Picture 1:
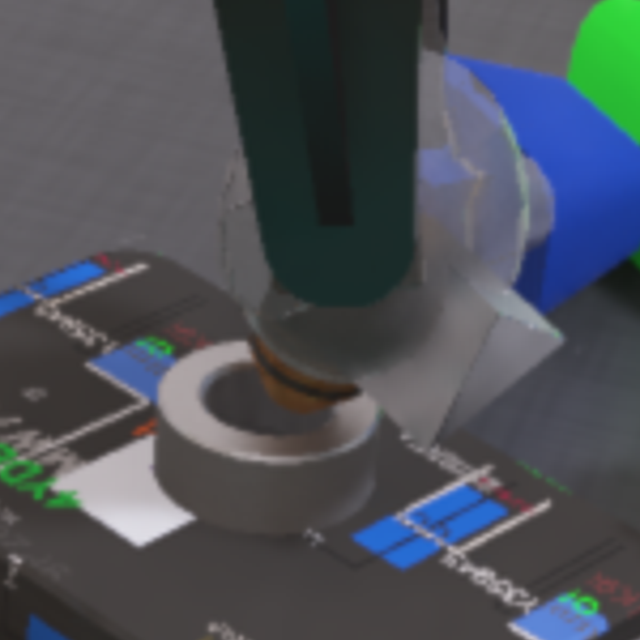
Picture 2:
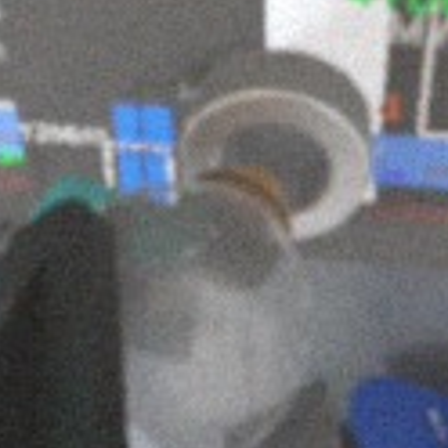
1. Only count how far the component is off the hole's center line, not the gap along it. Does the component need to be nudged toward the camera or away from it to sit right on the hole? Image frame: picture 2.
Toward it
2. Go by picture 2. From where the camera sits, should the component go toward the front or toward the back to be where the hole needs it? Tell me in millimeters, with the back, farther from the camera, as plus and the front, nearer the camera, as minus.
-1.6 mm
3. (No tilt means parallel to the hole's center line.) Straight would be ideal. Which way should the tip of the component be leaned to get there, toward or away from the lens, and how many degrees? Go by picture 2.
Away from the lens, 7°
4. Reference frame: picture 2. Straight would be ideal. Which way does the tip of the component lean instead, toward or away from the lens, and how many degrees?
Toward the lens, 7°
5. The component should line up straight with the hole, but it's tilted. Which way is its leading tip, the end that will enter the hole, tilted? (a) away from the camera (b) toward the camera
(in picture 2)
b
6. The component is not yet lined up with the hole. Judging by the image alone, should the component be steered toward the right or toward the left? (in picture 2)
Toward the right
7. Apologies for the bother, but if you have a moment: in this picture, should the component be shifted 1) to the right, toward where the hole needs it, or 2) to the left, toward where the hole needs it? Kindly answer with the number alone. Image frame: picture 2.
1
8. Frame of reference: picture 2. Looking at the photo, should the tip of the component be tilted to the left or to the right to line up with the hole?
To the left.
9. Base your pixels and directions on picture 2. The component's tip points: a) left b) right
b
